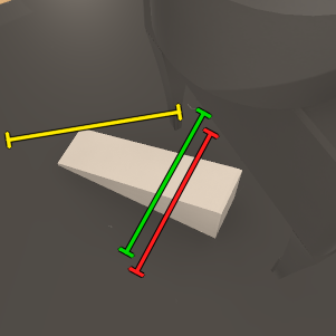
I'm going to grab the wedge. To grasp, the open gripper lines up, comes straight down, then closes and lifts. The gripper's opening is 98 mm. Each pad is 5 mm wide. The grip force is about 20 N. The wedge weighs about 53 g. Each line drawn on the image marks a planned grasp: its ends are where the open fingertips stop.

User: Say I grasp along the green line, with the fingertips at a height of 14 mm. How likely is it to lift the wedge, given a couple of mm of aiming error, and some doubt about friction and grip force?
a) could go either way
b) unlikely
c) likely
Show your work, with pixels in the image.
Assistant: Open fingertips: (126, 252) and (203, 113)
Way in: clear.
The fingers overlap it by 12 mm from their tips.
Width at the pads: 26 mm
Once gripped, the pads press on it head-on.
Weight: about 53 g
Center of mass: (166, 182), 1 mm horizontally from the middle of where it's gripped
The pads can hold that.
Answer: c
